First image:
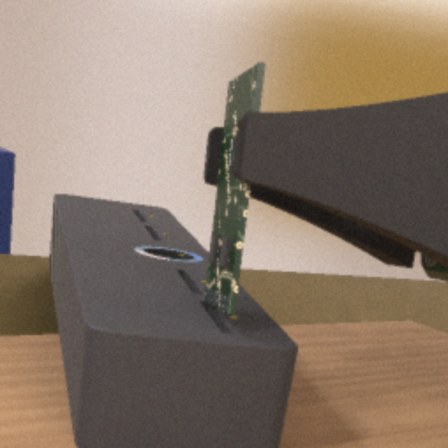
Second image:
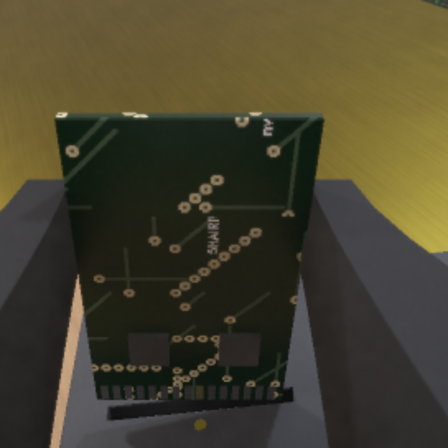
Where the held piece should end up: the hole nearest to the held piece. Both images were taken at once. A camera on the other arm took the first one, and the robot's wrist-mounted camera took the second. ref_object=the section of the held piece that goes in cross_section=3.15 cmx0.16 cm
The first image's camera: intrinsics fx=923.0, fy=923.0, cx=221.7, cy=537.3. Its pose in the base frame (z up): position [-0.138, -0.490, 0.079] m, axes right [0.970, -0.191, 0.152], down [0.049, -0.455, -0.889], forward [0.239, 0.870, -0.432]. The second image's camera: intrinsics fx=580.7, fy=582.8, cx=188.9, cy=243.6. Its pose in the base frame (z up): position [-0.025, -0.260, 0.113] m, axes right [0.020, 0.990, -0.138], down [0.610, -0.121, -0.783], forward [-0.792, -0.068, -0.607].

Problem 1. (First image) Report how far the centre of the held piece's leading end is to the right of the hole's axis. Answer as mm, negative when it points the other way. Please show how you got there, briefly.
Lower end at [218, 308], hole at [215, 316]
Gap along the axis ≈ 2.3 mm
Pushed straight in, it lands at [217, 317]
Its miss has a component of 1.5 px to the right
Scale that way ≈ 4.09 px/mm
Offset = 1.5 / 4.09 = 0.4 mm
Answer: 0.4

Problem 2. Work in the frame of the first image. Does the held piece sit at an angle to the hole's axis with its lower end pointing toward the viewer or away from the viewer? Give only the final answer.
Toward

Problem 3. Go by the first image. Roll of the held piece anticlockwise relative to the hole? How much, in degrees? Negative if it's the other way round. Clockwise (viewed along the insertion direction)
-1

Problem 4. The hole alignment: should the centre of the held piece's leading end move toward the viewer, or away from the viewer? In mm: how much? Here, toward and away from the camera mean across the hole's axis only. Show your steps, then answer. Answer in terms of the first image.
The first image: lower end at [218, 308], hole at [215, 316]
The second image: lower end at [189, 397], hole at [199, 404]
Let g be the gap along the axis, d the offset away from the first image's camera, and s the offset to the right in the first image
s ≈ 0.4 mm
In the first image it looks 1.9 mm out along the axis: 0.98 g + 0.21 d = 1.9
In the second image it looks -1.5 mm across the axis (right is positive): 0.94 d - 0.35 s = -1.5
Solving: g = 2.2 mm, d = -1.4 mm
Answer: Away, 1.4 mm

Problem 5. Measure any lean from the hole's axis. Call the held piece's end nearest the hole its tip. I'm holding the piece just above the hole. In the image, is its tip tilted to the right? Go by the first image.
Yes

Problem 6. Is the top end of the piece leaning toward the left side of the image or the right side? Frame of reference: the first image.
Left side
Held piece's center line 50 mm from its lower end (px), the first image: [244, 82]
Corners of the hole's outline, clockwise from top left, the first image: [198, 300], [209, 301], [234, 334], [223, 333]
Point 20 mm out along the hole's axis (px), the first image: [228, 232]
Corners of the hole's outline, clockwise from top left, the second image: [108, 407], [292, 387], [295, 401], [107, 420]
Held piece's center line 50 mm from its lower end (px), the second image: [189, 130]
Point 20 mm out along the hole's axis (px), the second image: [183, 323]
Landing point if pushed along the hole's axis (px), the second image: [191, 405]
